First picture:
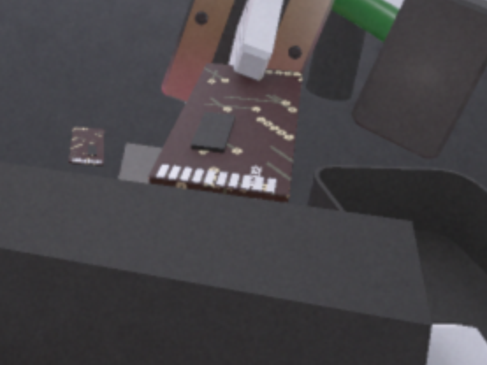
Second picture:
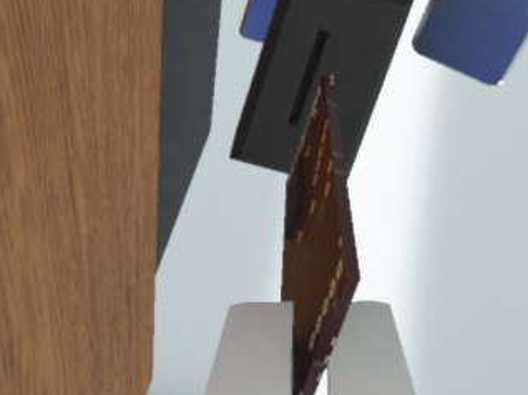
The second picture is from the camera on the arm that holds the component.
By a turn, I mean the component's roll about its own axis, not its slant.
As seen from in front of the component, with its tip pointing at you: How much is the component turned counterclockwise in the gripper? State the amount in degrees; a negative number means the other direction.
17.7
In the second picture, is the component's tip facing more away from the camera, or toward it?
Away
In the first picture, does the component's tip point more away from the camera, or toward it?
Toward
